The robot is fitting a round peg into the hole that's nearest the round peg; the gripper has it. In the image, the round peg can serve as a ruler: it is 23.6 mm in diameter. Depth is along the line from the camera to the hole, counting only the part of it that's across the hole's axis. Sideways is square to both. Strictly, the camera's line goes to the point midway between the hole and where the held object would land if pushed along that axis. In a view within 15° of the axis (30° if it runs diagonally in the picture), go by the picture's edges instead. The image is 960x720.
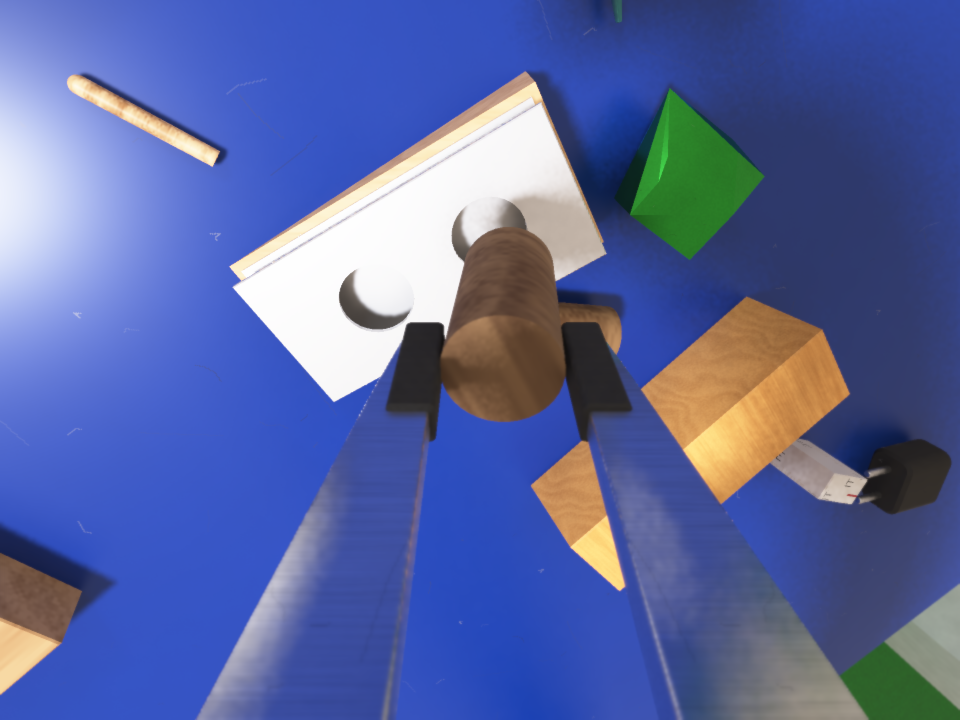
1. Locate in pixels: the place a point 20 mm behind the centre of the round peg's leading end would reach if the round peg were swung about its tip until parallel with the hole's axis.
[523, 303]
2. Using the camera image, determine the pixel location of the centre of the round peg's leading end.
[508, 270]
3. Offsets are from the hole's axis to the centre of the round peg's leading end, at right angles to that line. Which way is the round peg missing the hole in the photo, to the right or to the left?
It's missing it to the right.
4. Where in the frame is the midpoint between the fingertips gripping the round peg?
[502, 338]
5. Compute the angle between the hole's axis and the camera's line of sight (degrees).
21
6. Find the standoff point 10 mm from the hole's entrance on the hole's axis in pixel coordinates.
[494, 246]
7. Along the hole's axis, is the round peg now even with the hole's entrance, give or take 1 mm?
No
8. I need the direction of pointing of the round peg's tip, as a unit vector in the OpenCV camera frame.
[0.07, -0.52, 0.85]
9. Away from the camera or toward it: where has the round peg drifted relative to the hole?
Toward it
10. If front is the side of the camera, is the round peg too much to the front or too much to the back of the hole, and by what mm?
Too much to the front, 0.9 mm.
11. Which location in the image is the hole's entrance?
[489, 235]
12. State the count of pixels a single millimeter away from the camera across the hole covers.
3.1
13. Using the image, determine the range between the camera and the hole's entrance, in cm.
17.9 cm
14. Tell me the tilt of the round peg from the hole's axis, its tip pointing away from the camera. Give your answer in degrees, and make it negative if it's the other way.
5
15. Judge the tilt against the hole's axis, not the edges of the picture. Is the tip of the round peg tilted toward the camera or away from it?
away
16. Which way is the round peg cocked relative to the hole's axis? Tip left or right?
Right
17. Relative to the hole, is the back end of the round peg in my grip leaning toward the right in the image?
No
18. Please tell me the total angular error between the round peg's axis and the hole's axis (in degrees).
12
